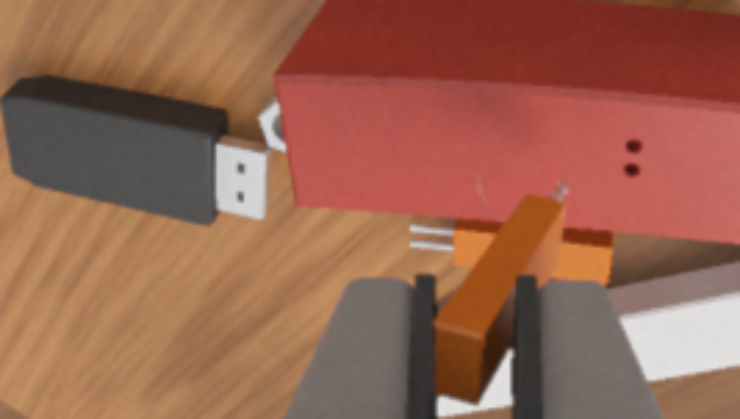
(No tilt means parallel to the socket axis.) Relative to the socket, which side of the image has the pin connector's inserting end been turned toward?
Right

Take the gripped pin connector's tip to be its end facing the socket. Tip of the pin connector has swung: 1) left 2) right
2

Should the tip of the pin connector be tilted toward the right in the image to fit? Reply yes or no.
no

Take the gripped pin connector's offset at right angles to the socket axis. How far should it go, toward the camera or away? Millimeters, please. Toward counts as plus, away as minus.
+1 mm

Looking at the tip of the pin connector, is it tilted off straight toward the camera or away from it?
Away

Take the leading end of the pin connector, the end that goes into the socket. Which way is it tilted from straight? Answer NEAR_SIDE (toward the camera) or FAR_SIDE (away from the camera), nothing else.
FAR_SIDE

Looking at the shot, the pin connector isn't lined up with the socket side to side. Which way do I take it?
Right

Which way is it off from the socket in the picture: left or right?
Left

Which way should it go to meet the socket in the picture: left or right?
Right
